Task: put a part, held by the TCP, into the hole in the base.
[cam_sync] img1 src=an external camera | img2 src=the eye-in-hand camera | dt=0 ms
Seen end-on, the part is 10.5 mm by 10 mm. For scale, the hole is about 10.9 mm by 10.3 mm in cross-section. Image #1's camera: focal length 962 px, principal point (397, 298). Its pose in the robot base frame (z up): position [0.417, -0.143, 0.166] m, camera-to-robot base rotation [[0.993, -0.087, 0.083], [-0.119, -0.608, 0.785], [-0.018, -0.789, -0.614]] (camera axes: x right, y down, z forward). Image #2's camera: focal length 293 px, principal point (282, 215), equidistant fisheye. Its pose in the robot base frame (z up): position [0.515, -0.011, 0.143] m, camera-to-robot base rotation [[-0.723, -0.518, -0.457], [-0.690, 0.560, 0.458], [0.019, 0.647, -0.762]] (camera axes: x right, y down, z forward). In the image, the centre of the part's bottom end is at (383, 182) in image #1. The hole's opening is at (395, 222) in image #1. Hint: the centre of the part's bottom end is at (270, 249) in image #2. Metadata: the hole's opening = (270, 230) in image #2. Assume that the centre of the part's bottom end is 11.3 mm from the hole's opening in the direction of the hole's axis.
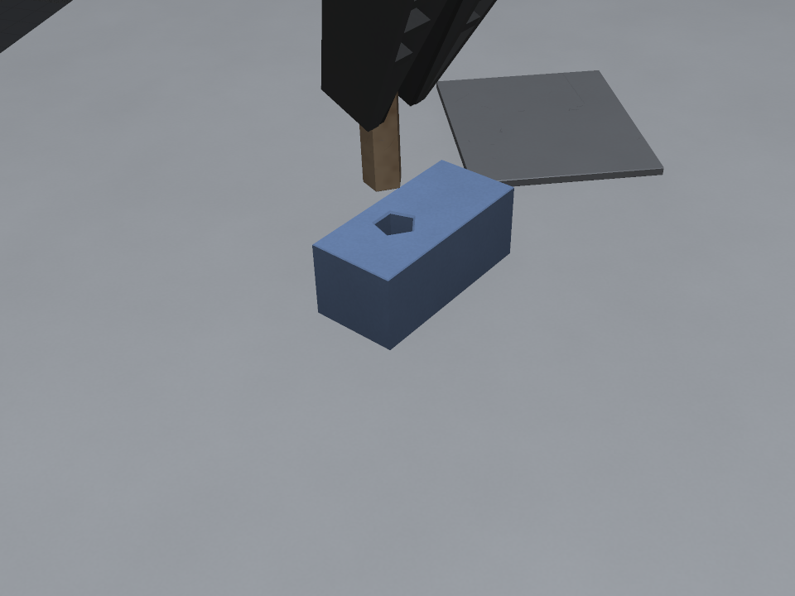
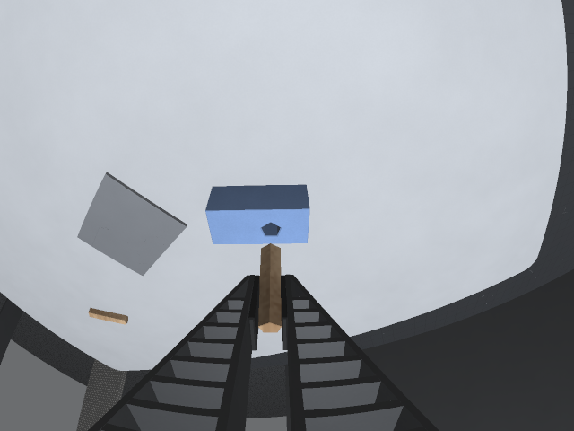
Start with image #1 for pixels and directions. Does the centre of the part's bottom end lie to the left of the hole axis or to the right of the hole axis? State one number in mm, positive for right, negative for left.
-2.8
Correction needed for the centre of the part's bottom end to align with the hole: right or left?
Right
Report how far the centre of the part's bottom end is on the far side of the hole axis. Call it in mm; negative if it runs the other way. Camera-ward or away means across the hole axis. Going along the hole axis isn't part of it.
2.4
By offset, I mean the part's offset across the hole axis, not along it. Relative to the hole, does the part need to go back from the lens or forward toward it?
Forward toward the lens, 2.4 mm.
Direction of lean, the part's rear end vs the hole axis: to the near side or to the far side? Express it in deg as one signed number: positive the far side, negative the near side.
1
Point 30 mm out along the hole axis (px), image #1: (393, 122)
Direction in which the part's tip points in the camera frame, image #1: [0.04, 0.80, 0.60]
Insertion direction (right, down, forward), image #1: [0.02, 0.79, 0.61]
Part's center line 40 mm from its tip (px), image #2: (270, 315)
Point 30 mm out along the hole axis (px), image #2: (270, 272)
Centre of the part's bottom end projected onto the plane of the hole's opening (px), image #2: (271, 235)
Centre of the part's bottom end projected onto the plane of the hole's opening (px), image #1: (384, 218)
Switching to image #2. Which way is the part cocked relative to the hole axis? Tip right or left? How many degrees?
0 degrees
